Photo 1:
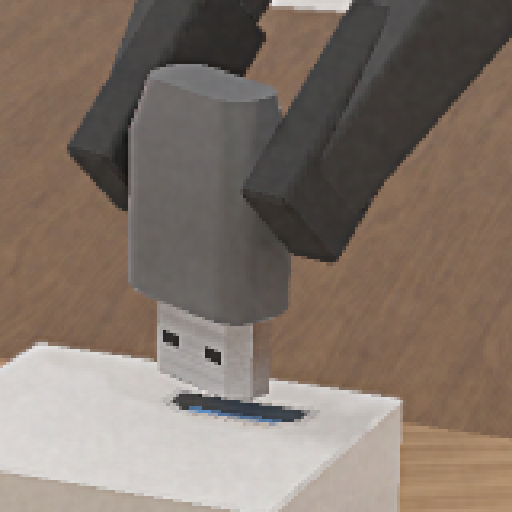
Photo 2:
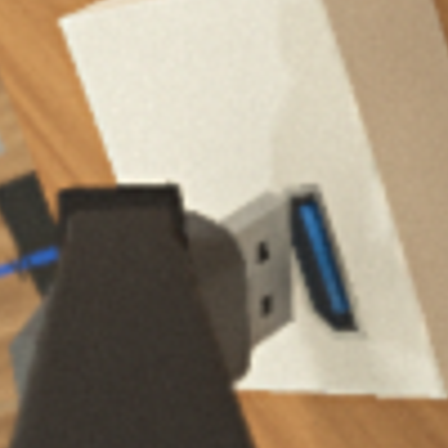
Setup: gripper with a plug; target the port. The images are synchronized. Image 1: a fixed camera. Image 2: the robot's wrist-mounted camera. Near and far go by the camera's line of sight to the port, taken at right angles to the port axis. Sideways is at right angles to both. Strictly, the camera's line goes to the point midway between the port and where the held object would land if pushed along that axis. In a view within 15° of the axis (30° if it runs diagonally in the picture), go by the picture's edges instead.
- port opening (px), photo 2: (317, 263)
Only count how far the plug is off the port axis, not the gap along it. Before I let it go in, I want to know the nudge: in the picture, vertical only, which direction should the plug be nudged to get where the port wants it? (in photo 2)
Down
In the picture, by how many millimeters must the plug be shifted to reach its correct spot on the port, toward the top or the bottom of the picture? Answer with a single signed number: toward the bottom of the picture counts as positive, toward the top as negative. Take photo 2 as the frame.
+3 mm
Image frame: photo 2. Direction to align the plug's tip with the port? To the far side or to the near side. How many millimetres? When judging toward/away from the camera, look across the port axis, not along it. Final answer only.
1 mm to the near side
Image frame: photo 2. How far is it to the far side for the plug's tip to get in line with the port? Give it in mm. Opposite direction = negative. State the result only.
-1
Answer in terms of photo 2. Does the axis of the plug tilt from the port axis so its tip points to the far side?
no
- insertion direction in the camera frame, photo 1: [-0.03, 0.86, 0.51]
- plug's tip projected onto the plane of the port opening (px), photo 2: (297, 238)
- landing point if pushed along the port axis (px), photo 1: (206, 410)
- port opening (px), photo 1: (236, 409)
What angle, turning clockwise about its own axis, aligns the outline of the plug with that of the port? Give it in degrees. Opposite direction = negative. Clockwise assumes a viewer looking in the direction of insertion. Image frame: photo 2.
-22
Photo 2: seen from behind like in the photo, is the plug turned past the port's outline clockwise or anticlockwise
clockwise
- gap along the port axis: 3 mm
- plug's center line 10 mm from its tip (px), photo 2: (206, 298)
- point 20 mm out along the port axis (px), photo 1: (238, 221)
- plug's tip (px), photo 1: (206, 380)
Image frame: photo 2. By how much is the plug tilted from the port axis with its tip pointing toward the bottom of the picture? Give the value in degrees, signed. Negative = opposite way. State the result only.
-1
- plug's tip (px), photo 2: (275, 252)
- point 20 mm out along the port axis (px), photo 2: (181, 352)
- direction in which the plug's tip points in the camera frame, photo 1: [-0.05, 0.83, 0.55]
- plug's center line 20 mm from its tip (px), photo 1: (210, 193)
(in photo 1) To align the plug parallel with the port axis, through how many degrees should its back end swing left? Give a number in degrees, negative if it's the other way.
1
